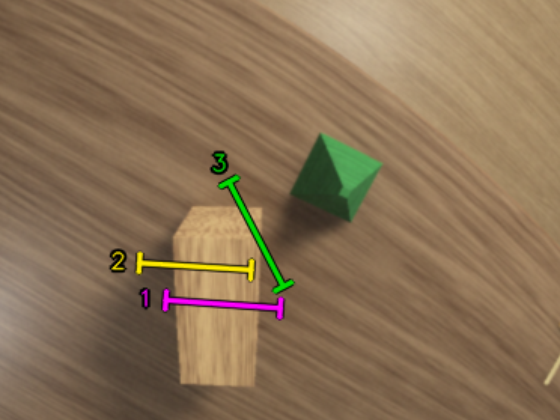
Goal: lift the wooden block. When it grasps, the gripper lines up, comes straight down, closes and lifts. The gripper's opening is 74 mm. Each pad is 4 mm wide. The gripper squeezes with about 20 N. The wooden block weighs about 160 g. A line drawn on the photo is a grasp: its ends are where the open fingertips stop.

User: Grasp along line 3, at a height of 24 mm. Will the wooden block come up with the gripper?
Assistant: No
